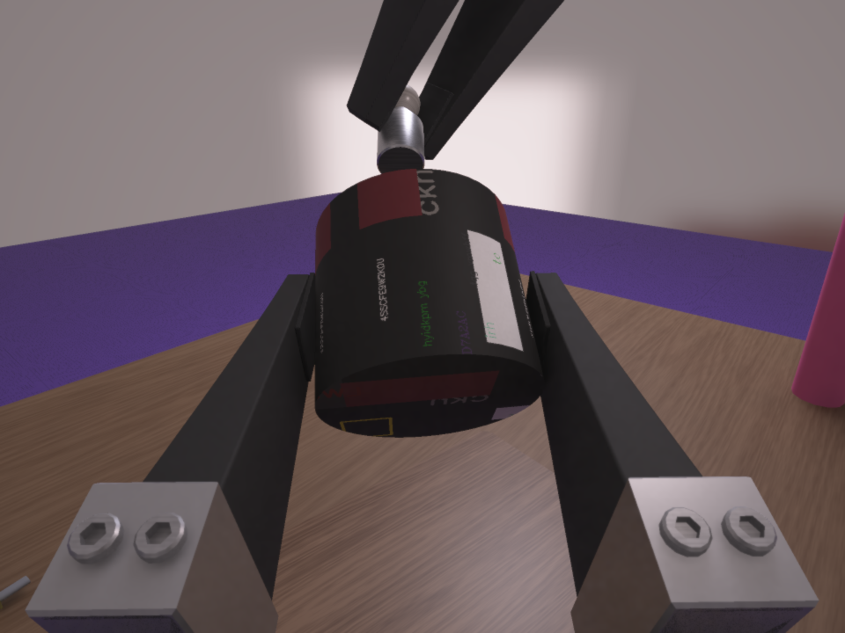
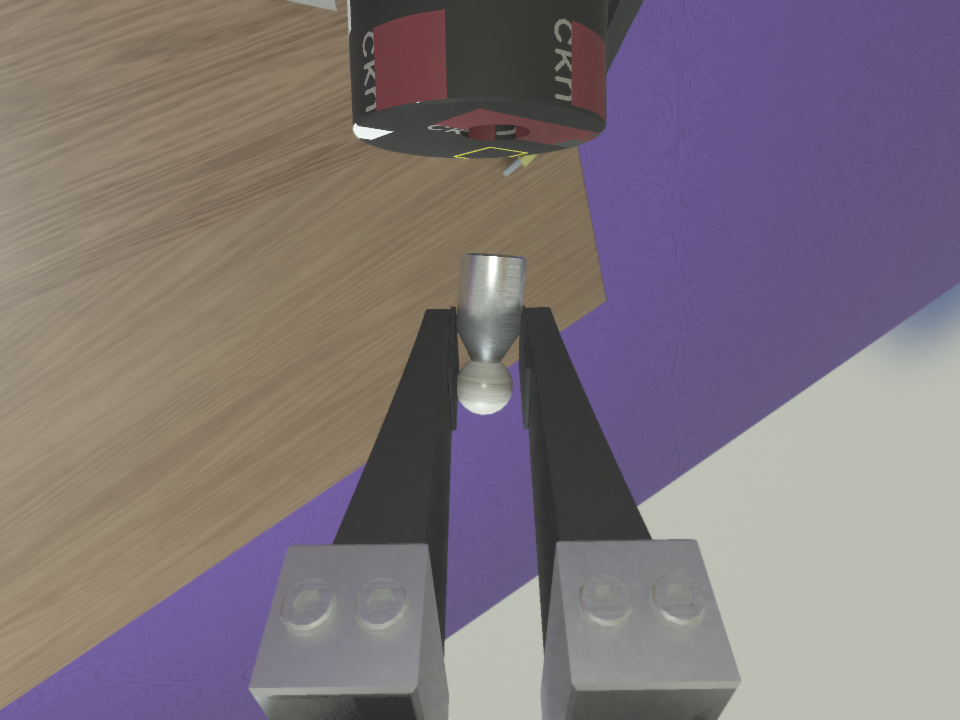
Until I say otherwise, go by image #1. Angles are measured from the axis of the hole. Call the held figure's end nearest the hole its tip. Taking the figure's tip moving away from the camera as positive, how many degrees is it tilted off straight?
-3.2°
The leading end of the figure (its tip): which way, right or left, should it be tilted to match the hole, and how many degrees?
Right, 4.1°
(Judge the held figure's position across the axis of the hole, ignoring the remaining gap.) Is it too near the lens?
No
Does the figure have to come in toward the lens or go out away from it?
in
